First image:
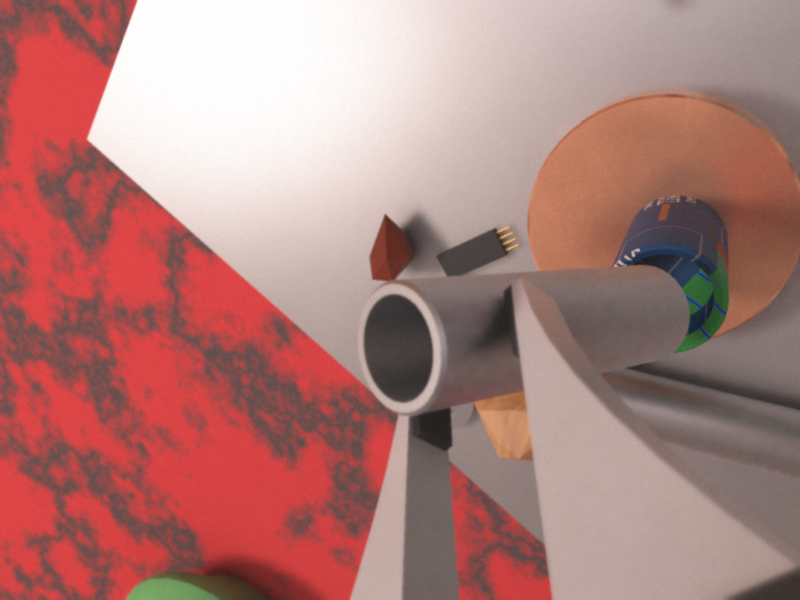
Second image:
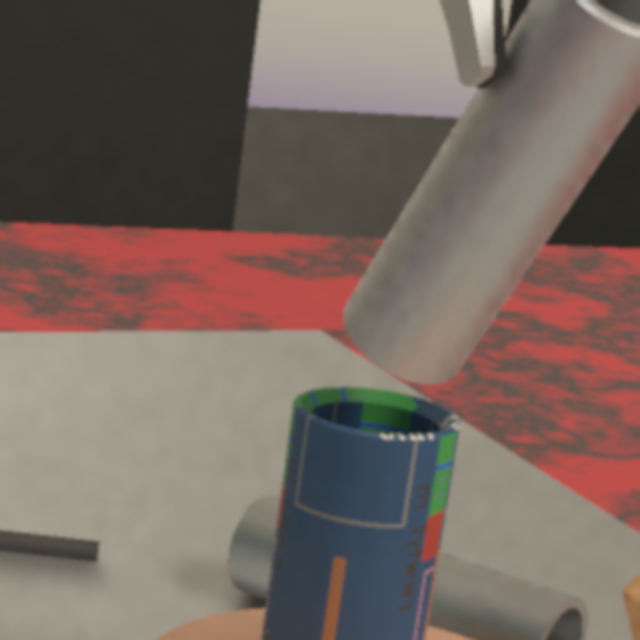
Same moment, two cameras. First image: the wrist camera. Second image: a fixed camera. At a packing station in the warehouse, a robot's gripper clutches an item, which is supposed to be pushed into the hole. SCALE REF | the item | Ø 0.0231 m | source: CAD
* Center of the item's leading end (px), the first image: (642, 313)
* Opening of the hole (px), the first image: (663, 300)
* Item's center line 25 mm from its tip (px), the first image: (580, 322)
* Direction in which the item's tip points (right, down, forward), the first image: [0.77, -0.06, 0.64]
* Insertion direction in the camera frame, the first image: [0.40, -0.35, 0.85]
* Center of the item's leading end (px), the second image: (402, 336)
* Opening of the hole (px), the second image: (376, 410)
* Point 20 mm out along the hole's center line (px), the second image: (392, 304)
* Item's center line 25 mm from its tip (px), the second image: (468, 234)
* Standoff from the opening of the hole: 15.2 mm
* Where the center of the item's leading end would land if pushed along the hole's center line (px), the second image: (390, 418)
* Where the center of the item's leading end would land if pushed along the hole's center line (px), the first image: (648, 291)
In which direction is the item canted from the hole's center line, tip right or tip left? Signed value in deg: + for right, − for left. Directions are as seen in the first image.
28
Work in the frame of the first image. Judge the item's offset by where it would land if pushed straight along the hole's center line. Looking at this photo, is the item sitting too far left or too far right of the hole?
It's sitting too far left.
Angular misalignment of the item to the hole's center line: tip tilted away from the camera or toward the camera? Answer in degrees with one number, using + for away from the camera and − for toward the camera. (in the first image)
10
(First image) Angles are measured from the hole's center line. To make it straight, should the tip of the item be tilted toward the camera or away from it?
The tip should be tilted 10° toward the camera.
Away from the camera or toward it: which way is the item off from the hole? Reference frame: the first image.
toward
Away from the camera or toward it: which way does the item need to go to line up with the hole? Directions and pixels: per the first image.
away
